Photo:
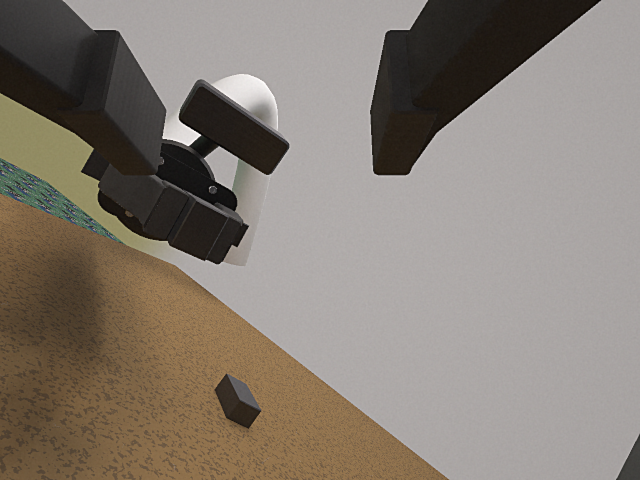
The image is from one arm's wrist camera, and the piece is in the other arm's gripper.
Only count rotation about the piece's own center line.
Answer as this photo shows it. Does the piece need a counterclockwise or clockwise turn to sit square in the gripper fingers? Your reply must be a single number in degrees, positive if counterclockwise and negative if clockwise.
0.0
